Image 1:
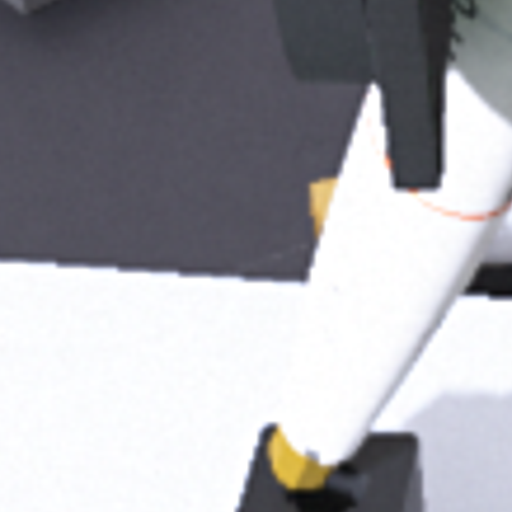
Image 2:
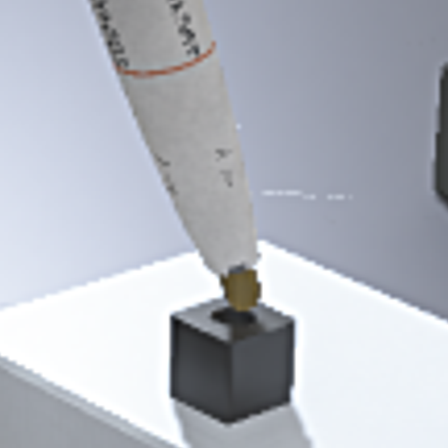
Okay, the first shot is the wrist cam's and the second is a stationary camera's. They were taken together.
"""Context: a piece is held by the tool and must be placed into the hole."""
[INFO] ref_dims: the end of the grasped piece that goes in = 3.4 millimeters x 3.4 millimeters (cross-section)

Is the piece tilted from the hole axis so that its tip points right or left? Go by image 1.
Left
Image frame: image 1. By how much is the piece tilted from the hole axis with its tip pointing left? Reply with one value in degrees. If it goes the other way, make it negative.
18
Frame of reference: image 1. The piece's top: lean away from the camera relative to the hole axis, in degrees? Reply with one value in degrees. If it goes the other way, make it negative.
-10
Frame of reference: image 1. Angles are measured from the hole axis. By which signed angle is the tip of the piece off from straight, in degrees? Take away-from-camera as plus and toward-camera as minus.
+10°
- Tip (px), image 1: (297, 469)
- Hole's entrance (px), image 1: (325, 487)
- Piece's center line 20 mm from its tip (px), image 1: (403, 235)
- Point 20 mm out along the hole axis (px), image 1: (293, 203)
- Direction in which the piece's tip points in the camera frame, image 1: [-0.36, 0.64, 0.67]
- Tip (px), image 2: (246, 303)
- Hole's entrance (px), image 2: (233, 316)
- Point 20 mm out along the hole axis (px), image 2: (242, 110)
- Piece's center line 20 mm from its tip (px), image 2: (186, 122)
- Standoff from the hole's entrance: 1.0 mm
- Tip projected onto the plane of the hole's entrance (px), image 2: (246, 313)
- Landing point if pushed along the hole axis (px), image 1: (299, 482)
